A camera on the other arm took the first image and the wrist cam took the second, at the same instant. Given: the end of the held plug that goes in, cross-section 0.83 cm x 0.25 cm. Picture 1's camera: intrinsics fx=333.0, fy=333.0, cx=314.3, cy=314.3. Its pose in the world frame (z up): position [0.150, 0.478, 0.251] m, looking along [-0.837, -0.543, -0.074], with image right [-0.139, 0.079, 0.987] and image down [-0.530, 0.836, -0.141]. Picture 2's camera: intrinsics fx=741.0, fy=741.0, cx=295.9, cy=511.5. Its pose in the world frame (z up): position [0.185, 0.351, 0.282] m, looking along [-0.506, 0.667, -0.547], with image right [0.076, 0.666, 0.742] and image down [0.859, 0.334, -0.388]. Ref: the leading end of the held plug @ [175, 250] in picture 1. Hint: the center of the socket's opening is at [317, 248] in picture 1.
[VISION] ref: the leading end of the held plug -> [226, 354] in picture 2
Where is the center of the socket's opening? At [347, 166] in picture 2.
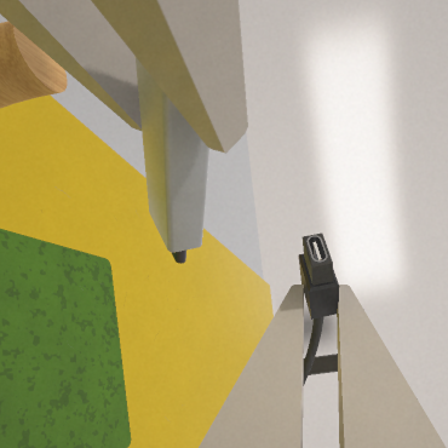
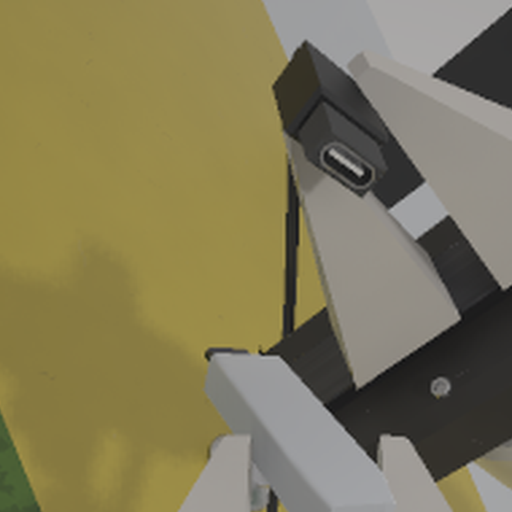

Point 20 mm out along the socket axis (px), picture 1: [314, 184]
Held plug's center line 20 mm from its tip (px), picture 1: [175, 181]
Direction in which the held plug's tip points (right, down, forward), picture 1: [-0.33, 0.51, 0.79]
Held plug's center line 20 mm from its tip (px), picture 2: [273, 413]
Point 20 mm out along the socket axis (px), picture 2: [375, 247]
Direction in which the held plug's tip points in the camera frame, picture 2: [-0.42, -0.60, 0.68]
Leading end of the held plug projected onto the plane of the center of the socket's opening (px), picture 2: [221, 319]
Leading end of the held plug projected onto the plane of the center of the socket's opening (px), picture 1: [189, 274]
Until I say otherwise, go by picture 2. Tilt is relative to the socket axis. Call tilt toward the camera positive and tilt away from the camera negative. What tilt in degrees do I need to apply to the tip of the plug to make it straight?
+10°
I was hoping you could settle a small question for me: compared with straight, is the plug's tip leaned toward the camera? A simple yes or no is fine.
No
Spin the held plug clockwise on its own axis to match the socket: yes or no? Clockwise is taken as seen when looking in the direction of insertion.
Yes
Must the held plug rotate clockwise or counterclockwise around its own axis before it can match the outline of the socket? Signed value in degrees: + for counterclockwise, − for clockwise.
-19
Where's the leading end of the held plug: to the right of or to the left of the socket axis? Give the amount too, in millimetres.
Left, 25.6 mm
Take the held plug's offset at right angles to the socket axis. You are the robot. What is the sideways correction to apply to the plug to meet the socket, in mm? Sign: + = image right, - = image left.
+25.6 mm
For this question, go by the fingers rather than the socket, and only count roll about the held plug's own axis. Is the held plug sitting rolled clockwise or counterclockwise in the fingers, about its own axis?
Clockwise
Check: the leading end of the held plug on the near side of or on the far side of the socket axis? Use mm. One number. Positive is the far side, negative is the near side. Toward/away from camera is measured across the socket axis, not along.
23.0
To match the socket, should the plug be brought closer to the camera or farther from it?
Closer
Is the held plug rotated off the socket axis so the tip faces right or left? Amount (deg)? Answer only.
Left, 19°
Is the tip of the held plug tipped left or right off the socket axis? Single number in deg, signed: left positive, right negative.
19
